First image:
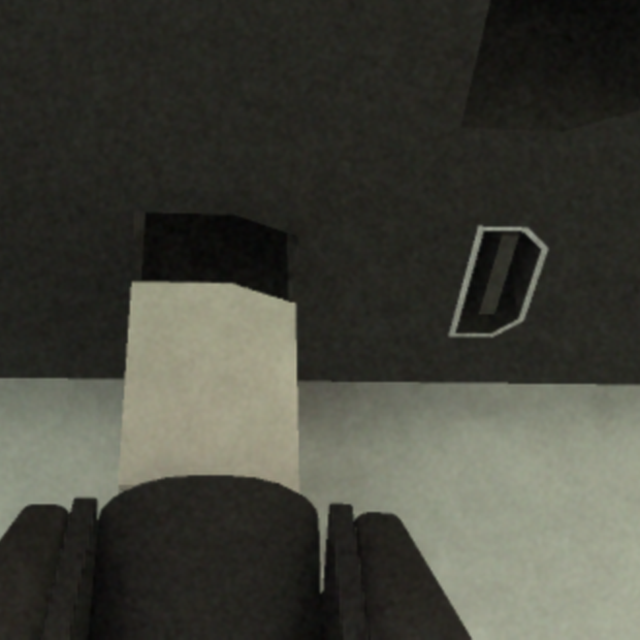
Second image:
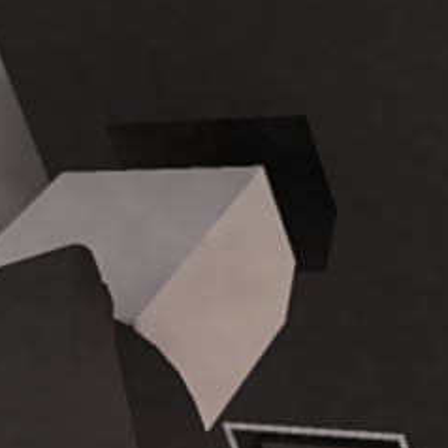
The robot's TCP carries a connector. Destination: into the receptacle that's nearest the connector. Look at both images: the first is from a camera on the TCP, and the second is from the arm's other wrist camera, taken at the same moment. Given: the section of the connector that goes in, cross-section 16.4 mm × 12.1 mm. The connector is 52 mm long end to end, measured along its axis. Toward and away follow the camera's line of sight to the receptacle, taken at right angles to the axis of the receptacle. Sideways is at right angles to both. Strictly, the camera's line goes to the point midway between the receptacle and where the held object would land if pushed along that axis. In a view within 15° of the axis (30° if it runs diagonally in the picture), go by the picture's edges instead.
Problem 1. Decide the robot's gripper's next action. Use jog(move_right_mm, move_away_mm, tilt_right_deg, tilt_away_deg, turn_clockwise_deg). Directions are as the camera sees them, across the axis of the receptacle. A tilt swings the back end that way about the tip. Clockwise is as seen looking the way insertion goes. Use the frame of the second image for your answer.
jog(0.0, 0.0, 0, 0, 0)
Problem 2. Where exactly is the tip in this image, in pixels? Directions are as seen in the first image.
(212, 341)
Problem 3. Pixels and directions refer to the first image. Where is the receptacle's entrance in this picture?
(214, 278)
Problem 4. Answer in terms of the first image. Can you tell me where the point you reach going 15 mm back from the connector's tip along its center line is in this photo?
(208, 519)
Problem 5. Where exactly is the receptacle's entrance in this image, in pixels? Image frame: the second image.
(228, 197)
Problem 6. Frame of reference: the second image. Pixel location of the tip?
(188, 244)
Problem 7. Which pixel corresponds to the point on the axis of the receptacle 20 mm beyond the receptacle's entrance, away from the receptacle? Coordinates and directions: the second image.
(81, 373)
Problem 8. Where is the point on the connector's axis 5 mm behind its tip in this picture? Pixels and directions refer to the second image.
(152, 287)
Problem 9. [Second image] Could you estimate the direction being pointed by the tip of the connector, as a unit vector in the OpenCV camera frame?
[0.45, -0.43, 0.78]
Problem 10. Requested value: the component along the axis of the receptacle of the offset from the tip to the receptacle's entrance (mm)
6.0
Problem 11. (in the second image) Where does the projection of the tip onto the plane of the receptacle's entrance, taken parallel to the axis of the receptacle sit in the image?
(228, 196)
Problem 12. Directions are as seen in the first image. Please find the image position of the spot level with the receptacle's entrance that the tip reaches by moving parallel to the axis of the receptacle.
(214, 278)
